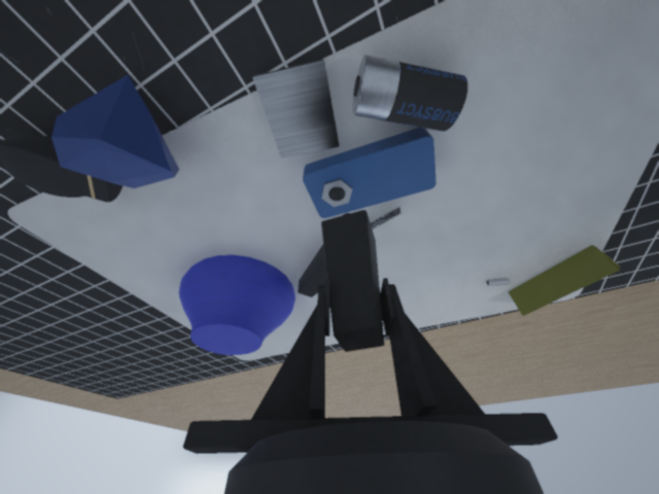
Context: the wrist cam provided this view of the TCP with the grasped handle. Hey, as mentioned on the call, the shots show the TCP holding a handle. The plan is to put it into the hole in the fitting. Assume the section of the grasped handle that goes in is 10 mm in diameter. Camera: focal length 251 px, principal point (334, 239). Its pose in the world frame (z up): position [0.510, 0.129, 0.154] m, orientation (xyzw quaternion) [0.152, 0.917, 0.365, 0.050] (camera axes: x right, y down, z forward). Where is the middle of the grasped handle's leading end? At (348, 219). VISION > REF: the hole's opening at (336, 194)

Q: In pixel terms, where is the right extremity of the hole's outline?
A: (345, 193)
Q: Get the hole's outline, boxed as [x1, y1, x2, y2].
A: [328, 186, 345, 201]
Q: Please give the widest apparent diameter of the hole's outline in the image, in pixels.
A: 17 px
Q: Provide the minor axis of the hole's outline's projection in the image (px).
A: 15 px
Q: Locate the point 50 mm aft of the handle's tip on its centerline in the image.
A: (355, 294)
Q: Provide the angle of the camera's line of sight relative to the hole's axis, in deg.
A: 33 degrees
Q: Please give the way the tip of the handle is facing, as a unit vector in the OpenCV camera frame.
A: [-0.02, -0.69, 0.73]
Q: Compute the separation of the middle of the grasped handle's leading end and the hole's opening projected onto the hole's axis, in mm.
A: 27 mm
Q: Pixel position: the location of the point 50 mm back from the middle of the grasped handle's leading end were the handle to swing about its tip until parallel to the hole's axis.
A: (355, 294)
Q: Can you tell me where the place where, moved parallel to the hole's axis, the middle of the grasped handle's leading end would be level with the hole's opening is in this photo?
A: (345, 192)
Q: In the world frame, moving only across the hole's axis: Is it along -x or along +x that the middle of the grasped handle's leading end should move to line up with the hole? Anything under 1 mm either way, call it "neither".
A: +x
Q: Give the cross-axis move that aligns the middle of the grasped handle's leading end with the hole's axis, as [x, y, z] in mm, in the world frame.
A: [5.4, -0.9, 0.0]
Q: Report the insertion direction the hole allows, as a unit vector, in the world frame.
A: [0.00, 0.00, -1.00]
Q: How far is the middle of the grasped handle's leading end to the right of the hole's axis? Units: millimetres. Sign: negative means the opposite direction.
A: +5
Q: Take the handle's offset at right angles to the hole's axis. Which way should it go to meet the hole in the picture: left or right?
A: Left
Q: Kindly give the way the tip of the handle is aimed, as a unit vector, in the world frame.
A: [0.00, 0.00, -1.00]
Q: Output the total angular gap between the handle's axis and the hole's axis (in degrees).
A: 0 degrees
